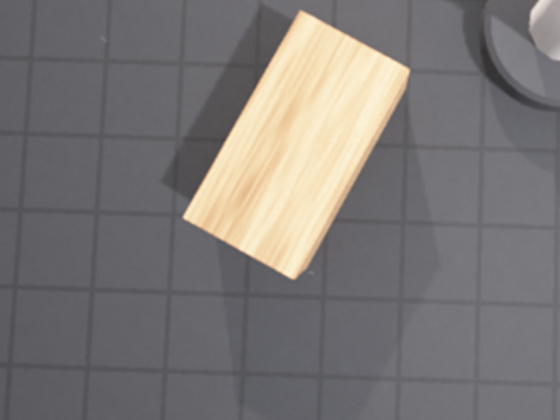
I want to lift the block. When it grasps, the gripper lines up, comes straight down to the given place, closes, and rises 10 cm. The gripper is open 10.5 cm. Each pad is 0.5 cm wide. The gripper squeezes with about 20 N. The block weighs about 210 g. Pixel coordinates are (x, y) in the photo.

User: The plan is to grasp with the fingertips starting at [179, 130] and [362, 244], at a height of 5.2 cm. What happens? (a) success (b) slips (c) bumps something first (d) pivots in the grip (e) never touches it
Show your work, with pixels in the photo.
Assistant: Way in: clear.
Between the pads: nothing. They close 0.3 cm short of it.
Answer: e
